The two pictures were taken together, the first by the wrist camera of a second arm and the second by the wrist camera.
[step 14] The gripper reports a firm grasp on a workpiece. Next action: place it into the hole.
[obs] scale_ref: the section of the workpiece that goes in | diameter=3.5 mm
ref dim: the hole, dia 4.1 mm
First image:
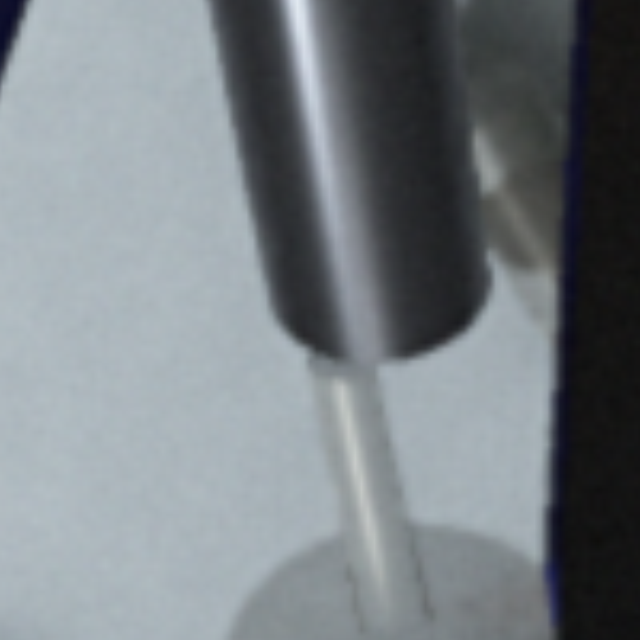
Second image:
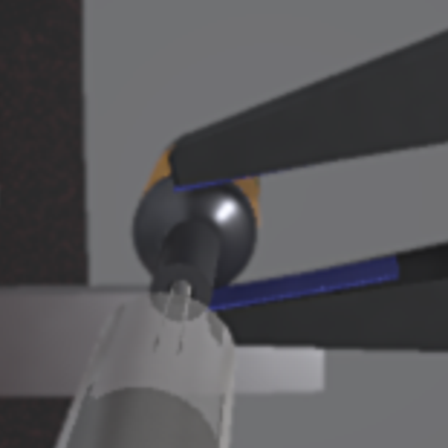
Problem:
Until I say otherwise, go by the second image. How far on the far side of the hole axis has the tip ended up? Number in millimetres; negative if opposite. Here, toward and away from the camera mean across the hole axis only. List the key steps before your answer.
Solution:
The second image: tip at [181, 288], hole at [180, 293]
The first image: tip at [340, 358], hole at [379, 284]
Let g be the gap along the axis, d the offset away from the second image's camera, and s the offset to the right in the second image
s ≈ 0.0 mm
In the second image it looks -0.6 mm out along the axis: 0.38 g + 0.93 d = -0.6
In the first image it looks 3.1 mm out along the axis: 0.7 g - 0.16 d + 0.7 s = 3.1
Solving: g = 3.9 mm, d = -2.2 mm
So: -2.2
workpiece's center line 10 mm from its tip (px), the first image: [368, 495]
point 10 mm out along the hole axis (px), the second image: [174, 318]
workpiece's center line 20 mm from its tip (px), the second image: [168, 345]
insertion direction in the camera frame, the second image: [0.00, -0.28, 0.96]
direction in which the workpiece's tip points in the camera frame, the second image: [0.00, -0.28, 0.96]
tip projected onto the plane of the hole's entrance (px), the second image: [183, 279]
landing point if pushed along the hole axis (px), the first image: [328, 299]
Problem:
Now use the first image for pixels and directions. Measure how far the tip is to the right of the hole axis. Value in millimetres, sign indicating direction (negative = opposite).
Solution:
-2.2
